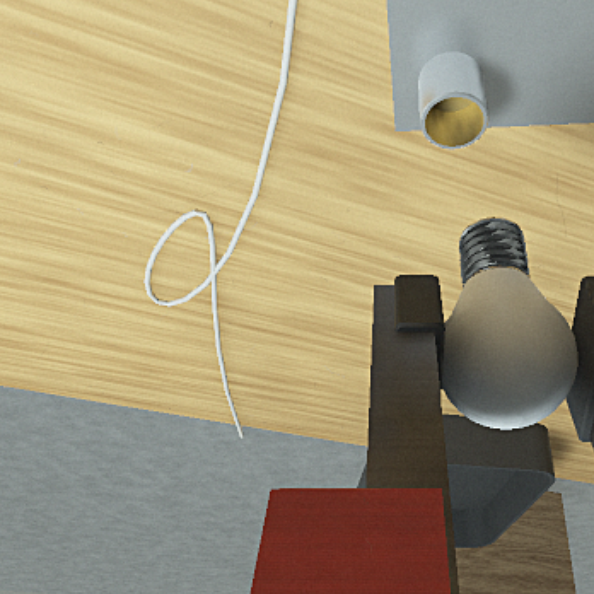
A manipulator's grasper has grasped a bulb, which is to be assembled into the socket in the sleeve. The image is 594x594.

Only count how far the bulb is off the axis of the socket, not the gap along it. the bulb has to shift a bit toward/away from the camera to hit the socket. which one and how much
away, 2.2 mm
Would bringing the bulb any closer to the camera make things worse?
Yes
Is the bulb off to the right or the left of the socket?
It's off to the right.
